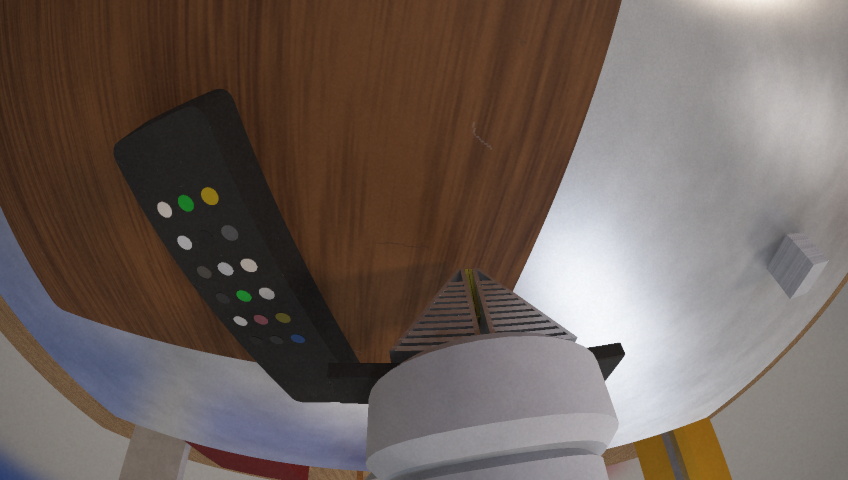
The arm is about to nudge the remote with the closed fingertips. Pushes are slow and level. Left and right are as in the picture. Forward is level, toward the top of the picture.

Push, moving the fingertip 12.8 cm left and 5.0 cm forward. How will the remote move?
It slides, and turns counterclockwise by about 30° (seen from above).

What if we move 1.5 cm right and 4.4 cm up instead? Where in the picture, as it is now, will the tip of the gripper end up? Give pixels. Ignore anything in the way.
(524, 369)
